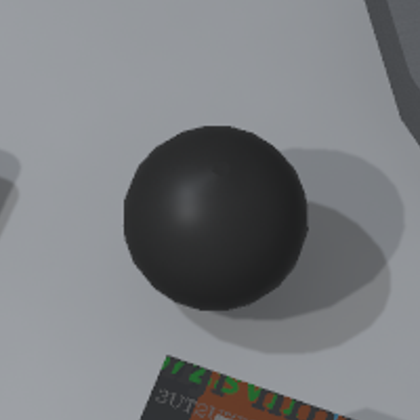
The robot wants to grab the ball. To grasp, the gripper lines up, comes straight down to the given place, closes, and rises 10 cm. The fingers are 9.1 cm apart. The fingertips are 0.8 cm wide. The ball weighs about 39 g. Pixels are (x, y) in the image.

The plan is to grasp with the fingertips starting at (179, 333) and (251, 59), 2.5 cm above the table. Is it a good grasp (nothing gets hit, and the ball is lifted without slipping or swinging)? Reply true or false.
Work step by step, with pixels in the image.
Way in: clear.
The fingers overlap it by 2.5 cm from their tips.
Width at the pads: 4.9 cm
Once gripped, the pads press on it head-on.
Weight: about 39 g
Center of mass: (215, 218), 0.1 cm horizontally from the middle of where it's gripped
The pads can hold that.
Answer: true
